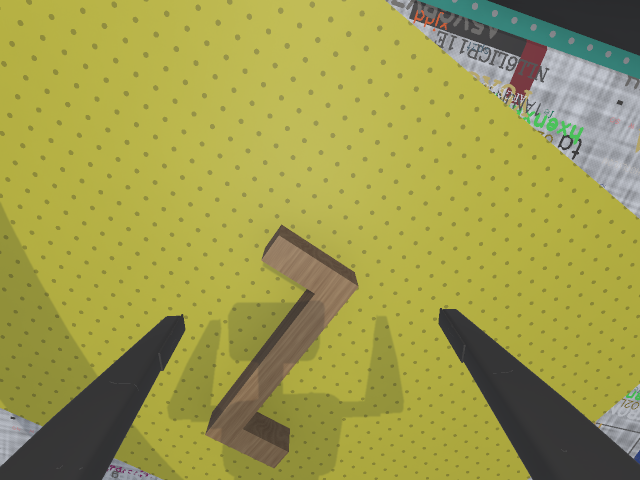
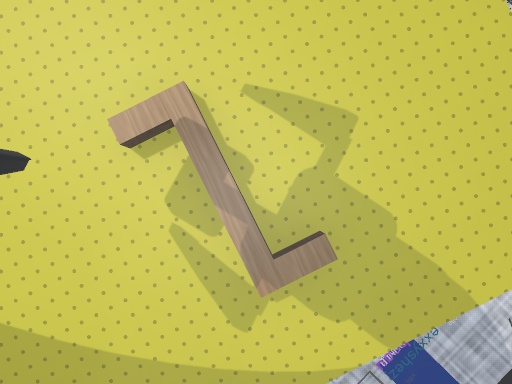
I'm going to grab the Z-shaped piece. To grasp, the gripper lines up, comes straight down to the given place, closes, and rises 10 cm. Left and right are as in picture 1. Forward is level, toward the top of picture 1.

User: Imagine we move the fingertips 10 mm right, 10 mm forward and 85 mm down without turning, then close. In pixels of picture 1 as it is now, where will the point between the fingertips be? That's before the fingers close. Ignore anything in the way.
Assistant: (326, 228)

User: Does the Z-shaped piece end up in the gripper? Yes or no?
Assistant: No

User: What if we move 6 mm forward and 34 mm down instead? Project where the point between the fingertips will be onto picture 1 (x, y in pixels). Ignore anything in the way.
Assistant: (311, 269)

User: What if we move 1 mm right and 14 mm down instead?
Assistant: (315, 301)

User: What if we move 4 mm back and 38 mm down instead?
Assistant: (311, 284)

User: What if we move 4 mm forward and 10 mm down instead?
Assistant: (312, 298)

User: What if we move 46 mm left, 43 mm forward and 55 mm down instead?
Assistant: (217, 183)

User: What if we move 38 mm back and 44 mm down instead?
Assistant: (312, 337)

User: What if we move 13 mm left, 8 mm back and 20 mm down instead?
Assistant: (284, 311)

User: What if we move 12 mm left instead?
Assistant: (283, 319)
